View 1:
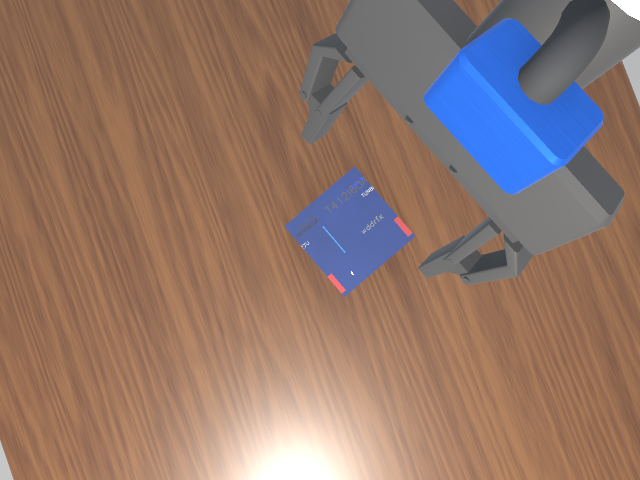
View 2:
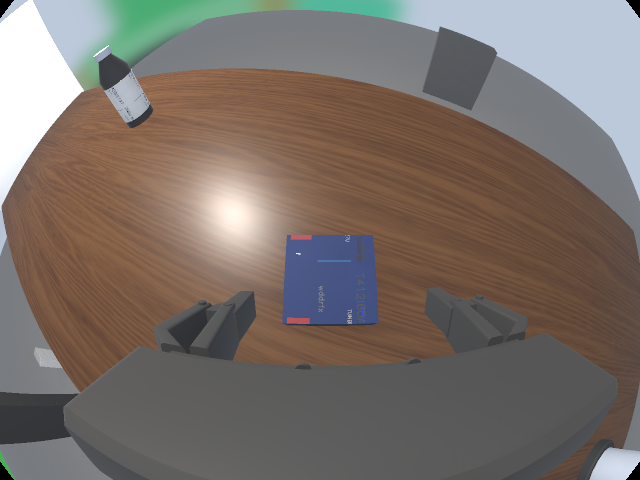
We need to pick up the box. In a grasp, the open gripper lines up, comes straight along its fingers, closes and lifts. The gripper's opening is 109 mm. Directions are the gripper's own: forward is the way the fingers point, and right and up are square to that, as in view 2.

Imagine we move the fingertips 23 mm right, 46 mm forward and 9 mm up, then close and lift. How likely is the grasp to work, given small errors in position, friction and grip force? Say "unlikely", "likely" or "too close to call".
unlikely

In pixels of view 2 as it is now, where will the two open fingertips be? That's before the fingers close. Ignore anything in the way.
[298, 273] and [430, 270]

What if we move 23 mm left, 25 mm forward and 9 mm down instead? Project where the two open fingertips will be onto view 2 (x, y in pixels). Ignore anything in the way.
[236, 301] and [382, 302]
